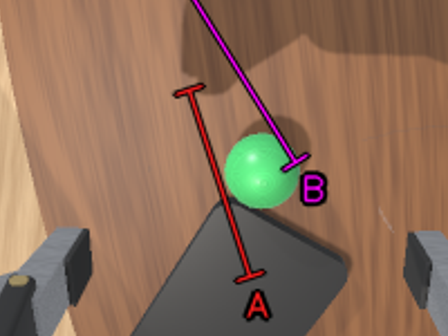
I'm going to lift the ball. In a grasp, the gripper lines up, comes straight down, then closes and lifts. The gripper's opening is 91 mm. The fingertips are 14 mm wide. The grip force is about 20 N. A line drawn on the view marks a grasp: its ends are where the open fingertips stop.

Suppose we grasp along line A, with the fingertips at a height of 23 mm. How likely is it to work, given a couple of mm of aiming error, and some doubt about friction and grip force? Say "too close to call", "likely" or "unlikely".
unlikely
